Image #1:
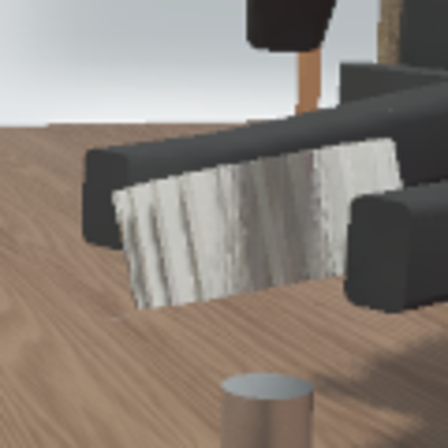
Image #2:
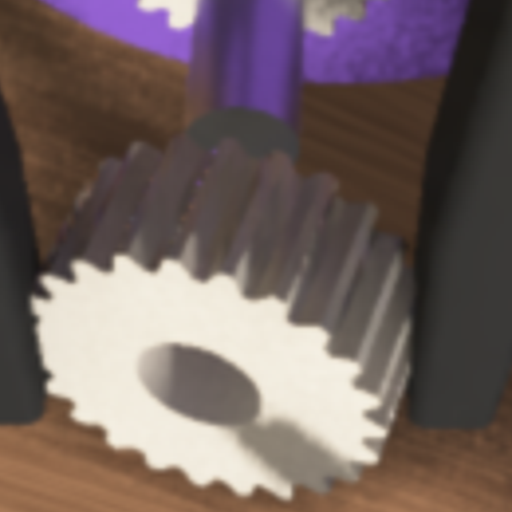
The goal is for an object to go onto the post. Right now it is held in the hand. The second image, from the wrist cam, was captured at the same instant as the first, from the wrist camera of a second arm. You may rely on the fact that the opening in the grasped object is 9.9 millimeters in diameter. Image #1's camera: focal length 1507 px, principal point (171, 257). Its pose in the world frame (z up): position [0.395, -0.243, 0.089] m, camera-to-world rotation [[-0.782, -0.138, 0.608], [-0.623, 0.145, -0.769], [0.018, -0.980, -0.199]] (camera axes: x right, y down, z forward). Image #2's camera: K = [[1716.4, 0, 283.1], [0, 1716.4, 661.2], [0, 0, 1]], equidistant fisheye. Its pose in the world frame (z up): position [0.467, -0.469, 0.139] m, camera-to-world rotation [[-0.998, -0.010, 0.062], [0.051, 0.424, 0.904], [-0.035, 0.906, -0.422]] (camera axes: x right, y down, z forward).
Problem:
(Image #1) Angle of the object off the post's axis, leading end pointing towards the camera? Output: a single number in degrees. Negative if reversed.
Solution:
+10

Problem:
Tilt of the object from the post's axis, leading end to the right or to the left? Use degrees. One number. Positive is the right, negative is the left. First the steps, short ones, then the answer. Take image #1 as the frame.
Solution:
Leading end at (273, 282)
10 mm back along its center line: (255, 184)
If it were straight, that would be at (276, 183)
The difference has a component of 21.7 px to the left
At about 10.06 px/mm, that's 21.7 / 10.06 = 2.2 mm
Its tail end leans asin(2.2 / 10) = 13° that way, so its leading end points to the right
Answer: +13

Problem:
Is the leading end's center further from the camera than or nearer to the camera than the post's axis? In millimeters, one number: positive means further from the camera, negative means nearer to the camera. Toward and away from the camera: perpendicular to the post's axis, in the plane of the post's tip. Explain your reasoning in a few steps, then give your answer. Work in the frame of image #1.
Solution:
Image #1: leading end at (273, 282), post at (267, 386)
Image #2: leading end at (250, 266), post at (240, 147)
Let g be the gap along the axis, d the offset away from image #1's camera, and s the offset to the right in image #1
s ≈ 0.3 mm
In image #1 it looks 10.4 mm out along the axis: 0.96 g + 0.28 d = 10.4
In image #2 it looks 9.1 mm out along the axis: 0.74 g - 0.51 d - 0.44 s = 9.1
Solving: g = 11.3 mm, d = -1.7 mm
Answer: -1.7
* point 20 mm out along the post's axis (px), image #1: (273, 193)
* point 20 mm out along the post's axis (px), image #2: (227, 348)
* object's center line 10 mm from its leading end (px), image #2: (206, 367)
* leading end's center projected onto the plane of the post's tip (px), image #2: (256, 157)
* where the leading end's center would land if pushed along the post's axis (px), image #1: (270, 390)
